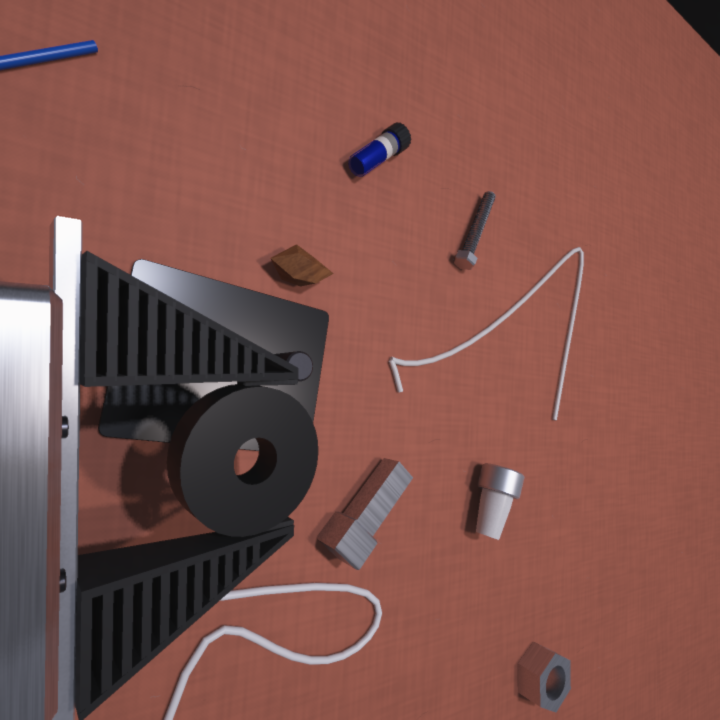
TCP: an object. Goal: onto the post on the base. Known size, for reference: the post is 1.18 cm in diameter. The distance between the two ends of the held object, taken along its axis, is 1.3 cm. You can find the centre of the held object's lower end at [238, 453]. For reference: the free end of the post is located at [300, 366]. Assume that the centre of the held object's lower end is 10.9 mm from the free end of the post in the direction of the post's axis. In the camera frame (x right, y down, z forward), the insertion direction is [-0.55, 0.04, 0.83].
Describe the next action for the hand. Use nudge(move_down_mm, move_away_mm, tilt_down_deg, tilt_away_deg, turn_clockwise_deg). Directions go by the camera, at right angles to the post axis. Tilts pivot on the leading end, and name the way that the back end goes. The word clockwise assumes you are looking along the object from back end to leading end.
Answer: nudge(-33.2, 23.7, -4, -6, 0)
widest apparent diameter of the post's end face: 26 px
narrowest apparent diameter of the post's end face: 24 px
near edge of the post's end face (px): [288, 364]
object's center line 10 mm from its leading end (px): [252, 459]
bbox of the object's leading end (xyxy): [166, 383, 298, 523]
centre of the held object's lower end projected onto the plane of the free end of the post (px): [228, 449]
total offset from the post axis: 40.8 mm
